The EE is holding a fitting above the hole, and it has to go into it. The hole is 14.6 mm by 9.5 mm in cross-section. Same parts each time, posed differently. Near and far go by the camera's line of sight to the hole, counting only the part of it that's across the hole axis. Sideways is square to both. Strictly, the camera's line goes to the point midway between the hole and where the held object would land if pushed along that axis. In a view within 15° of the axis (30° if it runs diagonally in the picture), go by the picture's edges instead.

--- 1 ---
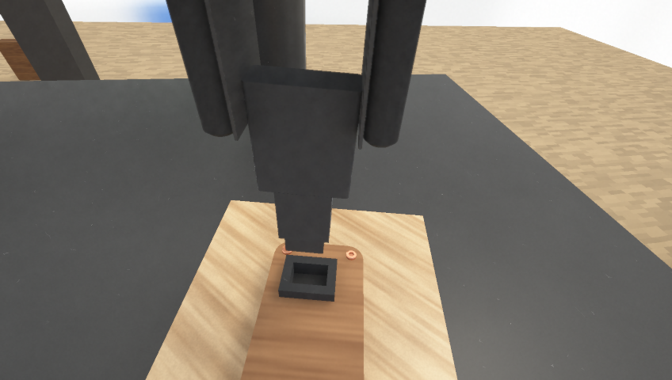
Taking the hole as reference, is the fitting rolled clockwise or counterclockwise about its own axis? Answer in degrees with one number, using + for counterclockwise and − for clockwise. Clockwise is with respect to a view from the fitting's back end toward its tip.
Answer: 0
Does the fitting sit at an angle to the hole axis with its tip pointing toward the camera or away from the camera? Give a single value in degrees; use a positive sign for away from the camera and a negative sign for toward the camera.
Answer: +1
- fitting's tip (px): [305, 243]
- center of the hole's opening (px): [309, 273]
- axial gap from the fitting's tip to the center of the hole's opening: 21.5 mm

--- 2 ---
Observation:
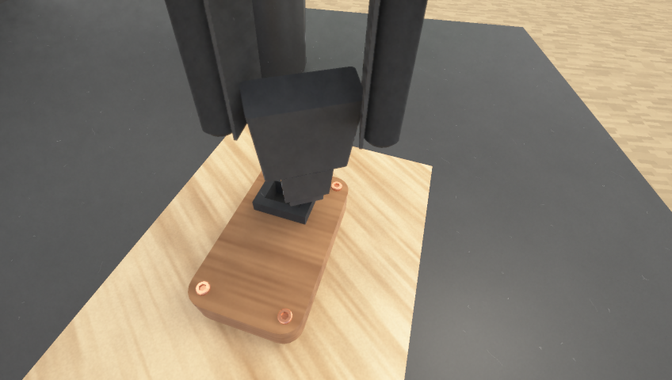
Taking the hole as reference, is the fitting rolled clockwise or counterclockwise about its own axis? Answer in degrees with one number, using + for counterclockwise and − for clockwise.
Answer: +33
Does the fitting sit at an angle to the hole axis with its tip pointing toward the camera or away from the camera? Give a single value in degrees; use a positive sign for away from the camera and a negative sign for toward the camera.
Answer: +17
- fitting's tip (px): [304, 194]
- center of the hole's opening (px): [286, 193]
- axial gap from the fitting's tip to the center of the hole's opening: 2.0 mm

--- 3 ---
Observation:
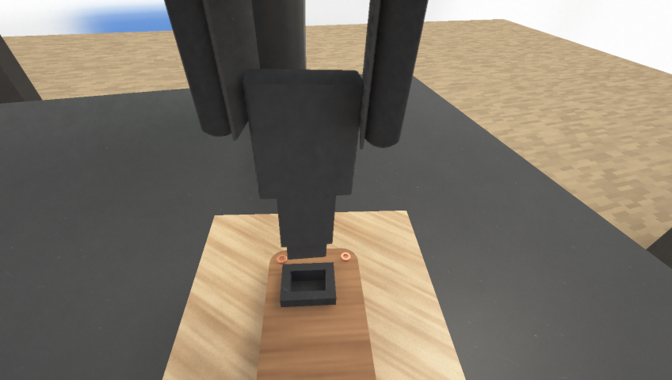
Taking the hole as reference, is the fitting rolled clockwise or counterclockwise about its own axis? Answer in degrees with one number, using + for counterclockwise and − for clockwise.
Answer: +4
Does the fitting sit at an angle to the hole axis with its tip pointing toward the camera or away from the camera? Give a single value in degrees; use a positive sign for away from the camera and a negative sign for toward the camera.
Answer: -2
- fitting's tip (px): [306, 249]
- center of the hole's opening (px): [308, 280]
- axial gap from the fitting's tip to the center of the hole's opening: 24.6 mm

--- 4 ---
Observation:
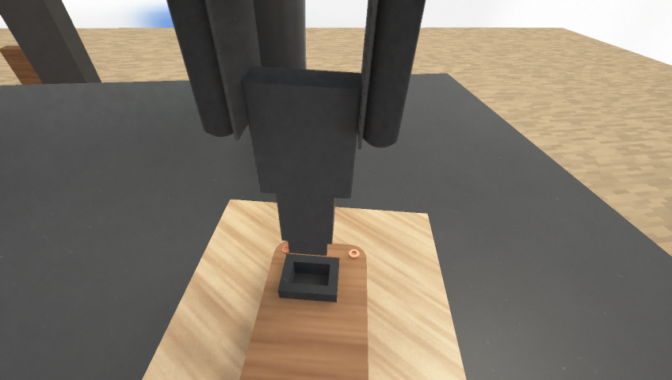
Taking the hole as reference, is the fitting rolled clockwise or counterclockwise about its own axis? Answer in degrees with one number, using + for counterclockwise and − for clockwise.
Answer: 0
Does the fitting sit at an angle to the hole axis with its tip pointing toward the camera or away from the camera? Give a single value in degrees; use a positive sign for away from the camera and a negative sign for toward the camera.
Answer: 0
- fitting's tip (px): [309, 245]
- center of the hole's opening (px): [310, 273]
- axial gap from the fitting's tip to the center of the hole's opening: 16.9 mm

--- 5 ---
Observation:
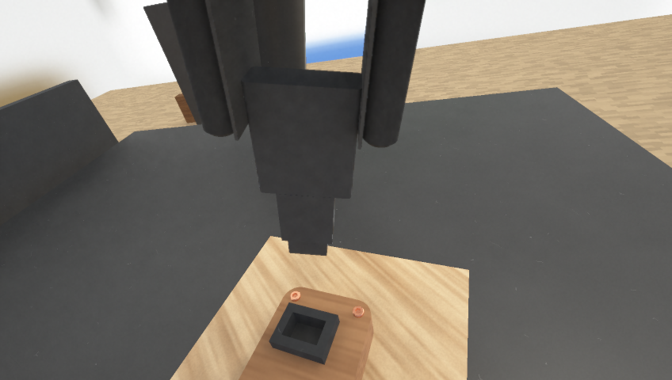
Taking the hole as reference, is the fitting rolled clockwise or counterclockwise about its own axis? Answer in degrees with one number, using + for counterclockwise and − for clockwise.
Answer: +16
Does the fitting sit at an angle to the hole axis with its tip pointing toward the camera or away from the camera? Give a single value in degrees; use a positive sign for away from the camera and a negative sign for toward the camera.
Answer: +8
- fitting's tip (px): [309, 245]
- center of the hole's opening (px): [304, 327]
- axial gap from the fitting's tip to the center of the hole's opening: 31.2 mm

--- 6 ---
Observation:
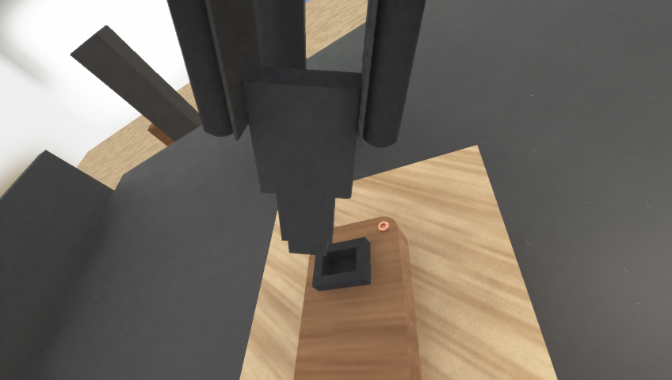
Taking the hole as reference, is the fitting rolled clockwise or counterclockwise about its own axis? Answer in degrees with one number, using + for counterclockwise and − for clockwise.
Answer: +2
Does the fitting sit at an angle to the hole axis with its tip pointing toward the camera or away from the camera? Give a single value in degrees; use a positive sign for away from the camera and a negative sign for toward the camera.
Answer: +15
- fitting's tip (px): [309, 245]
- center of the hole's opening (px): [338, 261]
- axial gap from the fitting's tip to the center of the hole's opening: 15.1 mm

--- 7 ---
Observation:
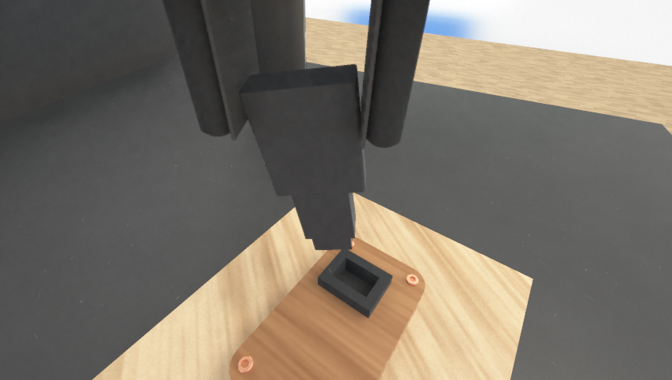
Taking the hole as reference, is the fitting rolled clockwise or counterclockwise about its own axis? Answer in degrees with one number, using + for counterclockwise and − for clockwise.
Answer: +31
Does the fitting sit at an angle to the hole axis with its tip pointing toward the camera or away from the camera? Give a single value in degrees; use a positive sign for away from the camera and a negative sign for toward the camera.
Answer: +3
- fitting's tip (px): [334, 241]
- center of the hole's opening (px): [355, 276]
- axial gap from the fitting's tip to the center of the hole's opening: 11.8 mm

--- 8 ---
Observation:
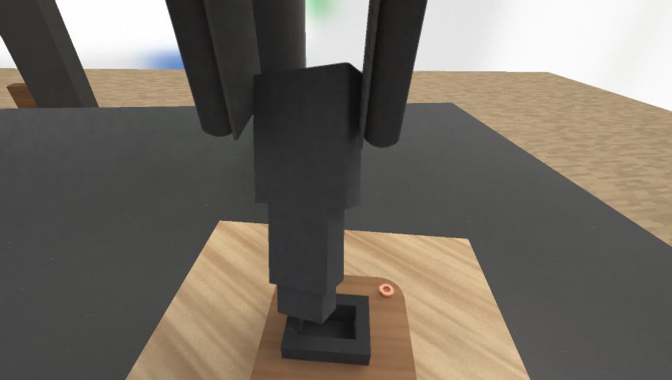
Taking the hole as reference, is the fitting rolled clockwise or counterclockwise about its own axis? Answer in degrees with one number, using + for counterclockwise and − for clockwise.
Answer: -22
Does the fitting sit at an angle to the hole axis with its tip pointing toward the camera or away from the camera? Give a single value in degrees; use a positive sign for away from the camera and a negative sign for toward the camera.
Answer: -29
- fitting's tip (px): [307, 311]
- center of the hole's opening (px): [328, 319]
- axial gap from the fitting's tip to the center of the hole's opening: 3.1 mm
